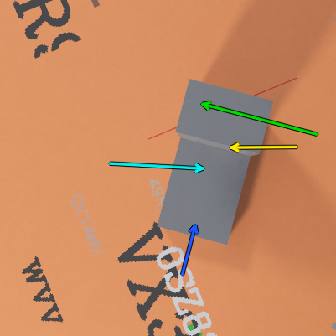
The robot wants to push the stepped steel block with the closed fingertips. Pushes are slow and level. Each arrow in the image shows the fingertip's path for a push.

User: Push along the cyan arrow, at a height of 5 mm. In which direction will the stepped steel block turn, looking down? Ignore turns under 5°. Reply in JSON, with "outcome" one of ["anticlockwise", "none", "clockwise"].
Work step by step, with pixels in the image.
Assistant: The push goes from (110, 163) to (202, 168).
In the image, it goes mostly right.
The center of mass is at (215, 146).
The push's line passes below the center of mass.
Pushing right, below the center of mass, turns it counterclockwise.
Answer: {"outcome": "anticlockwise"}
